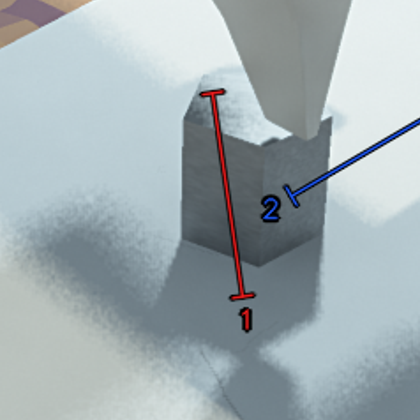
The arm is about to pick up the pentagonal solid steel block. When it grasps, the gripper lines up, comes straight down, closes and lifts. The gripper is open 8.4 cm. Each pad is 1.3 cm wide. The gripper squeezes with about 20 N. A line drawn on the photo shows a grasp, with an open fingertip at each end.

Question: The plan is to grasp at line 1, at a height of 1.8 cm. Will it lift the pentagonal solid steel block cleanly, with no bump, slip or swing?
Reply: Yes.
